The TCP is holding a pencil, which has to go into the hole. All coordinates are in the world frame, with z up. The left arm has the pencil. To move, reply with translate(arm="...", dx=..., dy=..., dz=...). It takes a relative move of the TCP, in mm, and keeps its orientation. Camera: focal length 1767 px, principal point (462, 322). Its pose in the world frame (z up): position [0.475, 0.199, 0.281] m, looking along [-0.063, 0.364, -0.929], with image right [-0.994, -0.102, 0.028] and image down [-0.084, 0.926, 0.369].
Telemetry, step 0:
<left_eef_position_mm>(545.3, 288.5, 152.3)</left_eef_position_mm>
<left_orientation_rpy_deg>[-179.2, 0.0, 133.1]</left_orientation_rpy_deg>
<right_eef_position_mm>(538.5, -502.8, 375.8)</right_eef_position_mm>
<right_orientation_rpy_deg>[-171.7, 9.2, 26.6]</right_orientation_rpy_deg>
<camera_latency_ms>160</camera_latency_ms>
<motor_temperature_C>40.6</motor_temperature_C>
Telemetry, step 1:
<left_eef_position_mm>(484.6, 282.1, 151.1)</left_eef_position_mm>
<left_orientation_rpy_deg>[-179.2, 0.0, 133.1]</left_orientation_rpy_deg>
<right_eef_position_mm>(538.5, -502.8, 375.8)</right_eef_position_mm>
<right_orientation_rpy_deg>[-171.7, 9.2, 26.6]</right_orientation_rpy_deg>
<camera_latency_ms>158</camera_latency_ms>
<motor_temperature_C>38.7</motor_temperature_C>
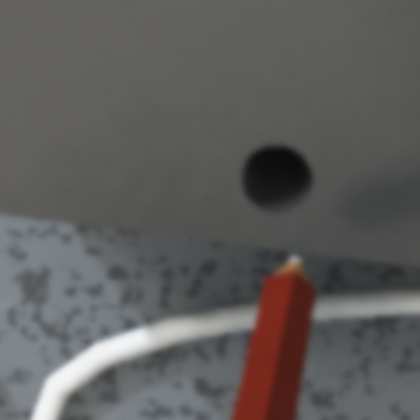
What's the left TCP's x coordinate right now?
484.6
